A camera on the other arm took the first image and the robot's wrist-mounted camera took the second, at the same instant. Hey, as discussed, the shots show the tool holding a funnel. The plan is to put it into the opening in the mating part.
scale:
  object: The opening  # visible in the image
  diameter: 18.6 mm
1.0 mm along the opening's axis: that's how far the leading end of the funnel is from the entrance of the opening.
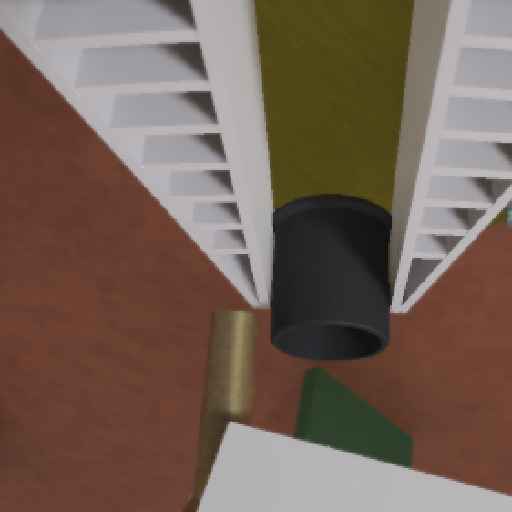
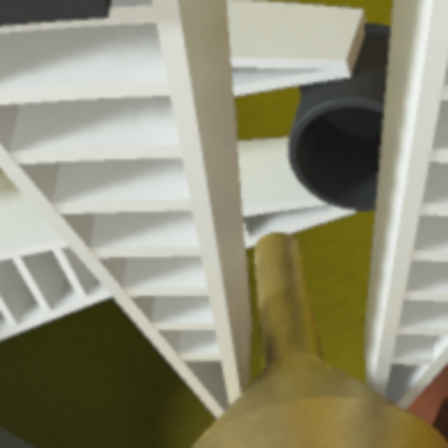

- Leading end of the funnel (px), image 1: (234, 313)
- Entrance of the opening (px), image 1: (329, 343)
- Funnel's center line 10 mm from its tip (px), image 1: (229, 375)
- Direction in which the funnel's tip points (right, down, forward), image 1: [0.07, -1.00, -0.06]
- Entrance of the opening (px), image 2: (356, 157)
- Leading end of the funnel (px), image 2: (276, 248)
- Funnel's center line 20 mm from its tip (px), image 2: (288, 329)
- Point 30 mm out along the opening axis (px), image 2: (332, 282)
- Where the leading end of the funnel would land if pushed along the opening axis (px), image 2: (277, 245)
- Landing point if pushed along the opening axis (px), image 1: (234, 307)
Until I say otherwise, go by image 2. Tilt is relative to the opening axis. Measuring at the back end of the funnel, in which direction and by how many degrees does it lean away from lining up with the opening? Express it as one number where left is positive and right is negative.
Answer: -14°
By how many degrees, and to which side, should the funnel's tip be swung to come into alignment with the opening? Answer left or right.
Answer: 14 degrees, right
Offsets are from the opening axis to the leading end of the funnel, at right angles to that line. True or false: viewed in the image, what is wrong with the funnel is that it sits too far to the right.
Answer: False
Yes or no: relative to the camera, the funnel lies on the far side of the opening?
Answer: Yes
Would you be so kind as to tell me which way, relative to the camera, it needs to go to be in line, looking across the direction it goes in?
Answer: Toward the camera
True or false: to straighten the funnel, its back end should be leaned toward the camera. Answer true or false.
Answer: false
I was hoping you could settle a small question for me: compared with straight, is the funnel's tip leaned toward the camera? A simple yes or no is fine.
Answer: No
